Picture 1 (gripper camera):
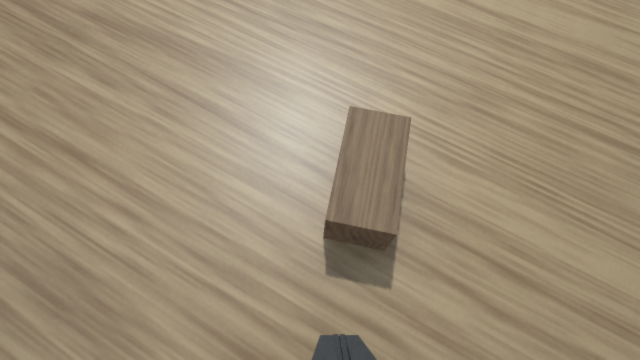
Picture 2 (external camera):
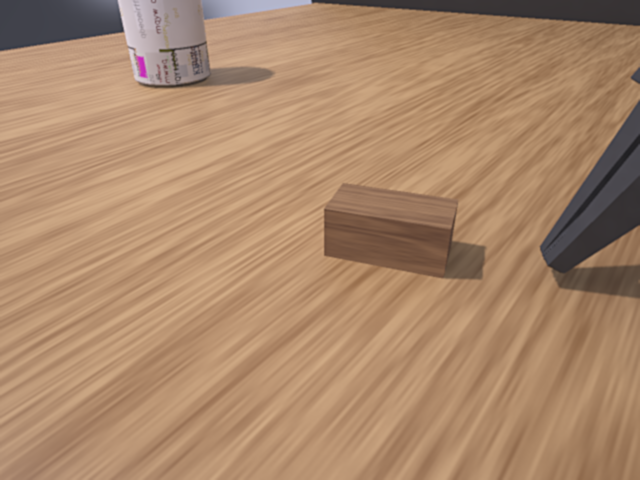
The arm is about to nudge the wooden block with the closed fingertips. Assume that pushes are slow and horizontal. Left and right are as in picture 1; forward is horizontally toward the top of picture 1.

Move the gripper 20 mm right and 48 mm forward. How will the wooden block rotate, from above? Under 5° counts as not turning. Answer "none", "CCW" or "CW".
CCW

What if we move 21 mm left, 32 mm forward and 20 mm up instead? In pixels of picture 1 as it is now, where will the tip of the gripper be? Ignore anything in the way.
[278, 239]
